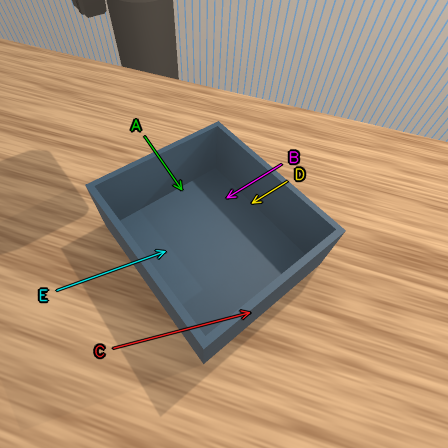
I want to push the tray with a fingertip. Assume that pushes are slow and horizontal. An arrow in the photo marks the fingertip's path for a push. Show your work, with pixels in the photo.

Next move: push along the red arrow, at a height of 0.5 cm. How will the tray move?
Center of mass: (211, 232)
Path: (113, 348) to (249, 312)
Looking along the push, its line passes 5.4 cm right of the center of mass.
Pushing on the right turns it counterclockwise.
Answer: It slides, and turns counterclockwise by about 30° (seen from above).
